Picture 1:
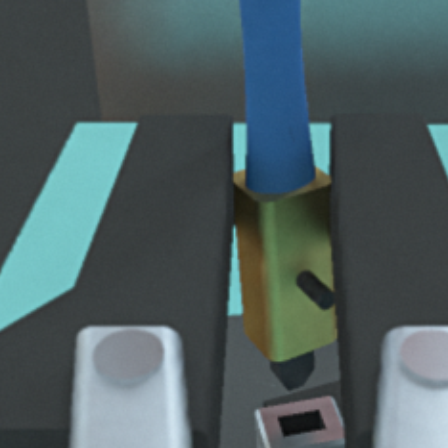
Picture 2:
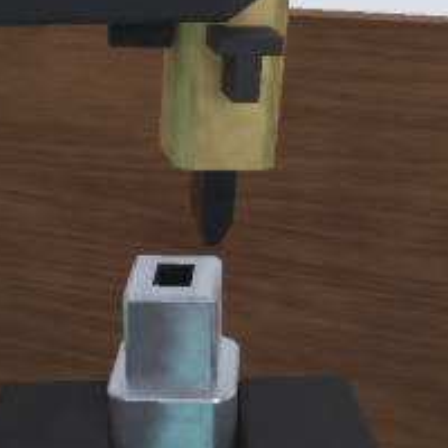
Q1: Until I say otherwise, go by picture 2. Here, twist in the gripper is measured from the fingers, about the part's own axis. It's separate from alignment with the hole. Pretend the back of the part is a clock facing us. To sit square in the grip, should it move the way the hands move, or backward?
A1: It should move the way the hands move, 28°.
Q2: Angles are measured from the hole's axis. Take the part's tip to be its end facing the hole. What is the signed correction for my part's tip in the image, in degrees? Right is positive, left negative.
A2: 4°
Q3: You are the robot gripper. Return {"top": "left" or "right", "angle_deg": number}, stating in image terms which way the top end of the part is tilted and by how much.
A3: {"top": "right", "angle_deg": 4}
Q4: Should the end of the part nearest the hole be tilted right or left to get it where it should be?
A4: right
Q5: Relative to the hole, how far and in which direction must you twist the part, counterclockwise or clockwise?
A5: Twist it 15° clockwise.
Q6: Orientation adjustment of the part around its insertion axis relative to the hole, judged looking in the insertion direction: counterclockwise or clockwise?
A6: clockwise
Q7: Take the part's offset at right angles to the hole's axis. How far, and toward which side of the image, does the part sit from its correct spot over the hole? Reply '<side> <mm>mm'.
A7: right 2.8mm
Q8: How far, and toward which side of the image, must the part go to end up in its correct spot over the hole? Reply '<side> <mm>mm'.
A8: left 2.8mm
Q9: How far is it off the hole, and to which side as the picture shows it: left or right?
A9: 2.8 mm to the right
